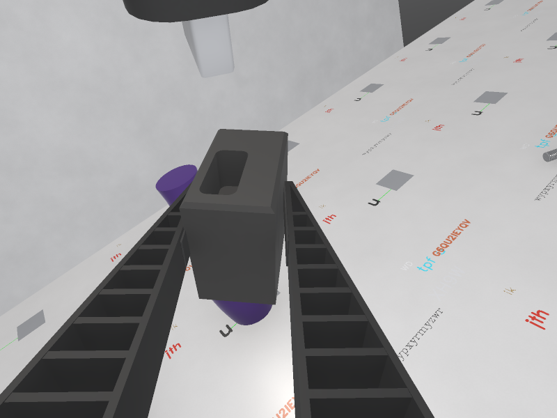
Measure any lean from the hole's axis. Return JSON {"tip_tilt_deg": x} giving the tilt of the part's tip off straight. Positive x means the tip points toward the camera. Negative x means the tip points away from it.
{"tip_tilt_deg": -11.3}
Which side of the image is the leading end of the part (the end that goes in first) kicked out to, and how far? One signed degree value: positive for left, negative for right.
-3.5°
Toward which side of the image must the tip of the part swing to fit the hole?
Left
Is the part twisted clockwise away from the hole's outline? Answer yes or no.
No
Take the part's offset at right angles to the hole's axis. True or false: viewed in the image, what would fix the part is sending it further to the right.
True
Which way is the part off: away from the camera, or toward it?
toward
